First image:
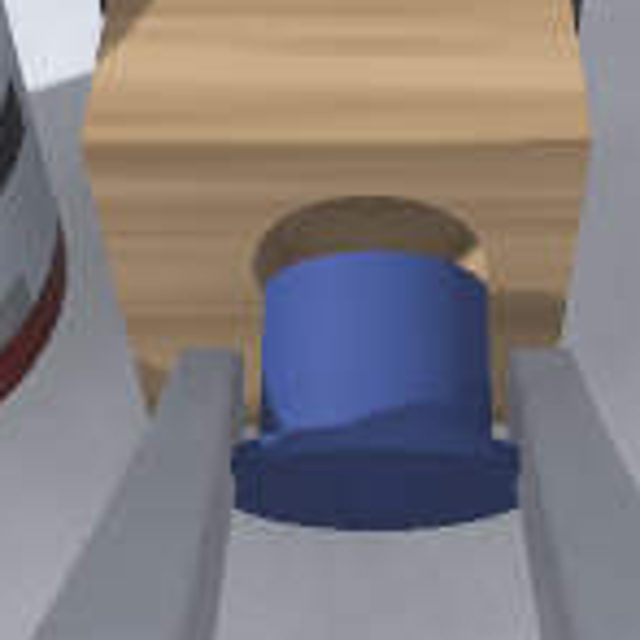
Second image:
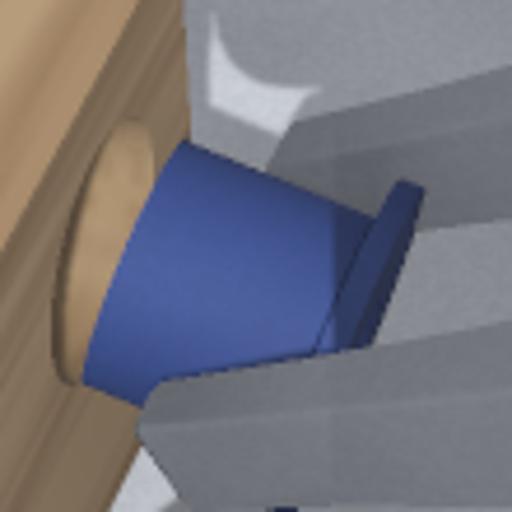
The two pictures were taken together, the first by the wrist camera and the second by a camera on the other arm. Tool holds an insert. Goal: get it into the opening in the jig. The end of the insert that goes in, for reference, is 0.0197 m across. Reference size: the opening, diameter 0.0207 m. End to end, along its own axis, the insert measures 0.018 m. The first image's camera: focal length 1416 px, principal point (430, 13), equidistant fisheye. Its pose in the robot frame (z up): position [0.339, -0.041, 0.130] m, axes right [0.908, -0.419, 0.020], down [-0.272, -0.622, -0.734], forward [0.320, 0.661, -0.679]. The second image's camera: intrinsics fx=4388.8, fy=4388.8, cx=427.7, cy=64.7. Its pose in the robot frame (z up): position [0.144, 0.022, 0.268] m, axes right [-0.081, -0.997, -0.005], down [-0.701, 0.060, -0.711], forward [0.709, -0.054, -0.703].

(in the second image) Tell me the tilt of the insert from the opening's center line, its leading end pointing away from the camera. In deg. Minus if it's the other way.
-10
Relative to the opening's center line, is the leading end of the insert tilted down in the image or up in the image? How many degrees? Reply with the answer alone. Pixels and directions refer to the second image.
8° up
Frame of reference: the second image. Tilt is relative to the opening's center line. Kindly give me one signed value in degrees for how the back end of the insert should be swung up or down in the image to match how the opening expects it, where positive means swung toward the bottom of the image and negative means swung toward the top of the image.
-8°
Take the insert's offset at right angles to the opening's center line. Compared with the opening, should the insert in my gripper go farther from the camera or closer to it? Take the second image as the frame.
It should go closer to the camera.
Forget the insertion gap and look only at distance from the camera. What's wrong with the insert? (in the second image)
Too far from the camera.
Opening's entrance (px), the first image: (369, 269)
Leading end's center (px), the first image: (375, 297)
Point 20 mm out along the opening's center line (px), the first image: (370, 467)
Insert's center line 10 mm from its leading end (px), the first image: (375, 404)
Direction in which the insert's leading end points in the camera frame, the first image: [-0.02, -0.82, 0.57]
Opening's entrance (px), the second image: (103, 250)
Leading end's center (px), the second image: (135, 262)
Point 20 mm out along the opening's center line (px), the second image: (357, 313)
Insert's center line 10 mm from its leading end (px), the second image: (259, 313)
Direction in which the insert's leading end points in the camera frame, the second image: [-0.92, -0.38, 0.07]
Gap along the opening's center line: 2.3 mm
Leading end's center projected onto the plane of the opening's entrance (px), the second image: (106, 255)
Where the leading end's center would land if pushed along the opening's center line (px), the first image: (375, 276)
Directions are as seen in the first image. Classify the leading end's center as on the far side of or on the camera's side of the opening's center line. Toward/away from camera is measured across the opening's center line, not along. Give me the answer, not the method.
Far side
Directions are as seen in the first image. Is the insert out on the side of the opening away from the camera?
Yes
